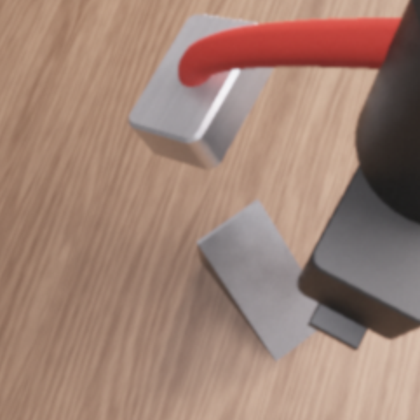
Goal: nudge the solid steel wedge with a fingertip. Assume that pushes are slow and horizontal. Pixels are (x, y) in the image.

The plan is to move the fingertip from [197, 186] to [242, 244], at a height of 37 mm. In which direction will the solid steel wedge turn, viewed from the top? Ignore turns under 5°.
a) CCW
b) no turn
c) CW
b
